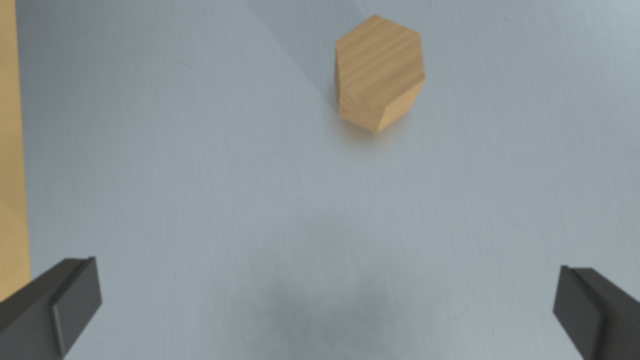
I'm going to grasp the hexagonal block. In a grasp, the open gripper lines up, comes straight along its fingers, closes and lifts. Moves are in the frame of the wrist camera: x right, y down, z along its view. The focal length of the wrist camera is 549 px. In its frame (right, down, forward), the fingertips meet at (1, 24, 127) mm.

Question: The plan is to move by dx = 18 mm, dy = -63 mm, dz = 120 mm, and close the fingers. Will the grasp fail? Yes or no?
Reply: No

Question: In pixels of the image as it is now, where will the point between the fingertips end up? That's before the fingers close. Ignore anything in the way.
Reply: (364, 93)

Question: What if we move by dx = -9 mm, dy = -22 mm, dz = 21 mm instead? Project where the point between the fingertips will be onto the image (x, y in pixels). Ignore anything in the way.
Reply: (290, 188)

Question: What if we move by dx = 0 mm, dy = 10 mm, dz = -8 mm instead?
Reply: (329, 338)
